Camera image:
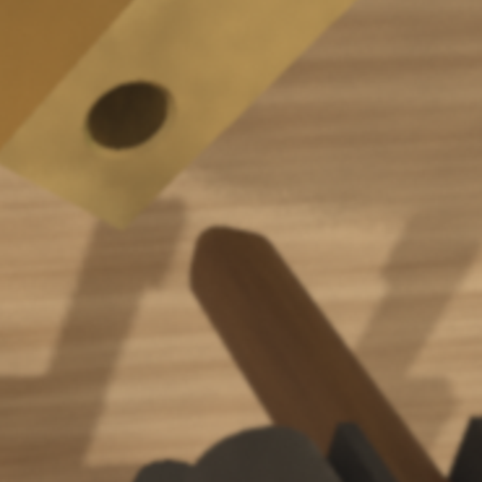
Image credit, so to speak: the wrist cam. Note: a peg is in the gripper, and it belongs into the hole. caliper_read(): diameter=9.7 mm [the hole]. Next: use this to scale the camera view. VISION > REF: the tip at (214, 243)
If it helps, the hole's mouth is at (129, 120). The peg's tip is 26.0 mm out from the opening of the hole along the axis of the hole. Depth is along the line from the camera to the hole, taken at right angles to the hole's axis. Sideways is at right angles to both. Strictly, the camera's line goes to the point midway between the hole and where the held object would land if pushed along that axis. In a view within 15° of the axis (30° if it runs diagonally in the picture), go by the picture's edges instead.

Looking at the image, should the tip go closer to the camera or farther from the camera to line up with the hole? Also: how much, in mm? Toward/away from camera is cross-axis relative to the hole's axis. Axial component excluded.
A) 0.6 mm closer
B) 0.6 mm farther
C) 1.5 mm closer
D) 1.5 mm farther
D

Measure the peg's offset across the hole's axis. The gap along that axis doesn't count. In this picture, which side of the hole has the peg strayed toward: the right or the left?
It has strayed toward the right.

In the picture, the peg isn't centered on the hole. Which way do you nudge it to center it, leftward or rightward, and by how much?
Leftward, 2.9 mm

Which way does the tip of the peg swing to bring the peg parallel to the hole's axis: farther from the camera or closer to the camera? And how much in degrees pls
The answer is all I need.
8.7° closer

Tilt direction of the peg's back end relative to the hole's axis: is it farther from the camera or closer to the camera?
closer

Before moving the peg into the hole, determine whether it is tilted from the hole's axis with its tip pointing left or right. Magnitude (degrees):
5.2° left

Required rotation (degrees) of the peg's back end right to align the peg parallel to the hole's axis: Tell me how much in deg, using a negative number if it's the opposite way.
-5.2

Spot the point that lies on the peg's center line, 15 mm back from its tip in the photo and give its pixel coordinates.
(267, 321)

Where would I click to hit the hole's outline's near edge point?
(116, 91)

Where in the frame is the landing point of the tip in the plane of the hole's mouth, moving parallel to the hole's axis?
(148, 100)

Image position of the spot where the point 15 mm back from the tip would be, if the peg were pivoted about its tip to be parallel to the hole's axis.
(260, 342)
